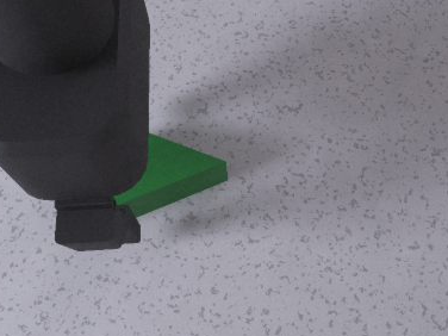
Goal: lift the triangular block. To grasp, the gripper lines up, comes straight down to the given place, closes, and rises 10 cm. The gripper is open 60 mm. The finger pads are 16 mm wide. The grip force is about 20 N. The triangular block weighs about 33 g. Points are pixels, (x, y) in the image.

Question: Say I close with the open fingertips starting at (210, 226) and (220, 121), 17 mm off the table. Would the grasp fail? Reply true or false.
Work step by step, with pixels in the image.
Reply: Way in: clear.
The fingers overlap it by 9 mm from their tips.
Width at the pads: 10 mm
Once gripped, the pads press on it about 25° from head-on.
Weight: about 33 g
Center of mass: (155, 172), 31 mm horizontally from the middle of where it's gripped
The pads can hold that.
Answer: false
